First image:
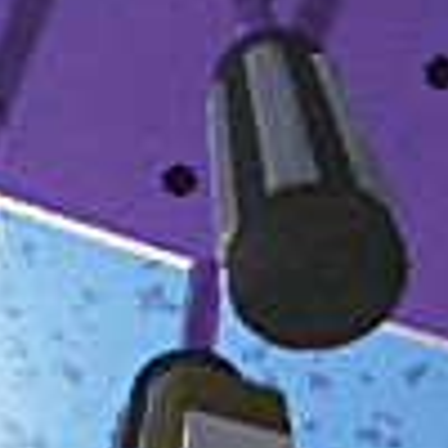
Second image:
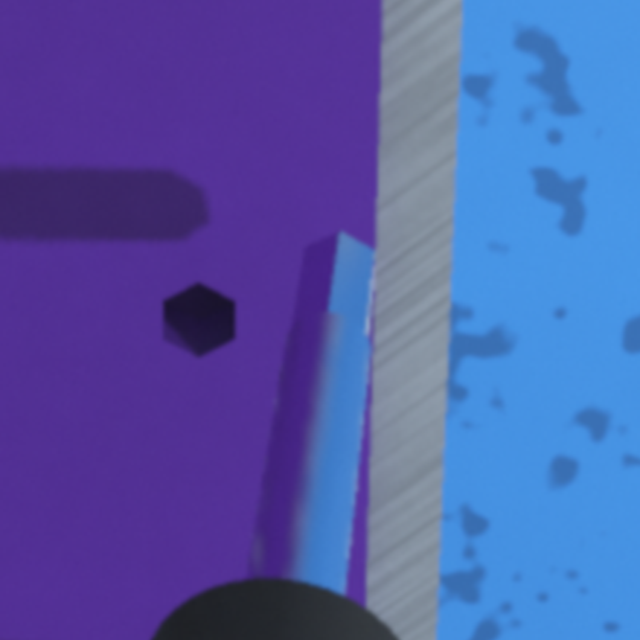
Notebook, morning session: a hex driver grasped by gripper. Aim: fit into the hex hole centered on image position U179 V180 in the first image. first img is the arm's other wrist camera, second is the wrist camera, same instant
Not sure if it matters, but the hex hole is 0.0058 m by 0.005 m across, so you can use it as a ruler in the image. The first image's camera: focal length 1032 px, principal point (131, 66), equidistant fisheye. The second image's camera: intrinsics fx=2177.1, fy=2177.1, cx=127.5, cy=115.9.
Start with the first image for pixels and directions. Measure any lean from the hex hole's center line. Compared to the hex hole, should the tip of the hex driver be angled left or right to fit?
Left.

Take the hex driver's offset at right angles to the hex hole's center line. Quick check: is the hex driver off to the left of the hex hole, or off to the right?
It's off to the right.

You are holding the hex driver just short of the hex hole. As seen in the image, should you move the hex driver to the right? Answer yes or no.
No

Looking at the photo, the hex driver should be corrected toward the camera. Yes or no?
Yes

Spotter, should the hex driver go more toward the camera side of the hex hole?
Yes

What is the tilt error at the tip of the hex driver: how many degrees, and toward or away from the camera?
9° away from the camera

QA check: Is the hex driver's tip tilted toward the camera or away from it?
The tip is tilted 9° away from the camera.

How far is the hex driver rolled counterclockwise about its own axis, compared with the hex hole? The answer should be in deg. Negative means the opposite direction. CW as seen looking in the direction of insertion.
0
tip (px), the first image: (206, 271)
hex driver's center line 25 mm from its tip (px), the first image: (197, 344)
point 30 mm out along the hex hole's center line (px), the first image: (178, 286)
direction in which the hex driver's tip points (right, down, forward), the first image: [0.11, -0.17, 0.98]
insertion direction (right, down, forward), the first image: [0.05, -0.33, 0.94]
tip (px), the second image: (339, 263)
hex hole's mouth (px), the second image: (198, 320)
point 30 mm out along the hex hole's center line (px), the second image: (199, 553)
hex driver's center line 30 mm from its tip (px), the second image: (298, 556)
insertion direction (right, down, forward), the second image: [0.03, -0.35, 0.94]
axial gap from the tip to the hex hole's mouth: 7.4 mm
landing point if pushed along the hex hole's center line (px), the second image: (332, 218)
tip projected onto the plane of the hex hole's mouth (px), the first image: (205, 246)

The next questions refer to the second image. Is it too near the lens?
Yes
